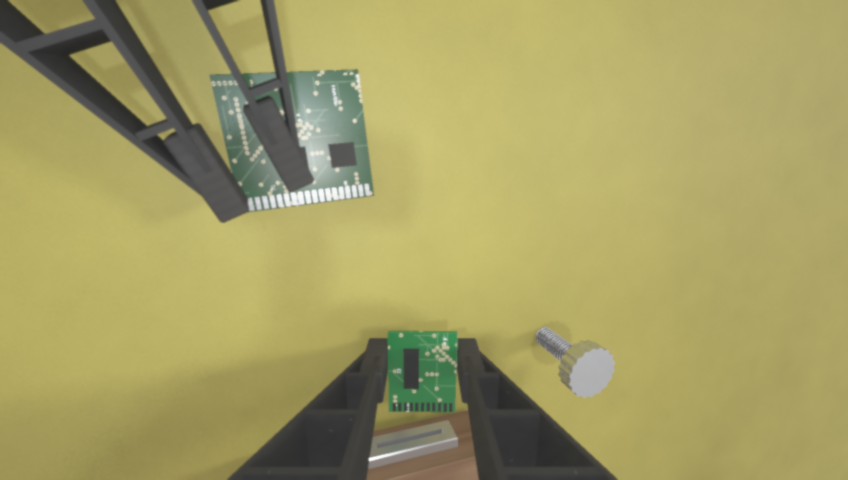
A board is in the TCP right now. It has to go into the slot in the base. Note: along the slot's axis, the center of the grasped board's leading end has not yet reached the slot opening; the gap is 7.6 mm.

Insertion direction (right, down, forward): [0.00, 0.97, 0.23]
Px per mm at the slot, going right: 2.9
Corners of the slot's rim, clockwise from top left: (376, 443), (442, 428), (444, 432), (377, 448)
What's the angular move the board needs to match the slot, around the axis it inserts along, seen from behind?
17 degrees counterclockwise
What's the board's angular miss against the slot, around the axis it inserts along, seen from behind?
17 degrees clockwise
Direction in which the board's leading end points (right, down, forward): [-0.01, 0.98, 0.21]
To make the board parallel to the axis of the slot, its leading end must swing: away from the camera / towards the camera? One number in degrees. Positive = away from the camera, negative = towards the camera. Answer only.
+1
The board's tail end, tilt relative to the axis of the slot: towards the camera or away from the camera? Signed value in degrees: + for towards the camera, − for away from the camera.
-1
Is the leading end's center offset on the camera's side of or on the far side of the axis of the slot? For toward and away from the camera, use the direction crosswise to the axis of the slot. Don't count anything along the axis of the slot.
Far side
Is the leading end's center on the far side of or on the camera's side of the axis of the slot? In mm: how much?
4.2 mm to the far side
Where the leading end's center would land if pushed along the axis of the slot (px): (421, 429)
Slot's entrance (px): (410, 438)
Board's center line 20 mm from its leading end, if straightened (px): (422, 360)
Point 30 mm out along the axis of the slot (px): (410, 361)
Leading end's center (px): (421, 411)
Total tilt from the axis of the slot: 1 deg
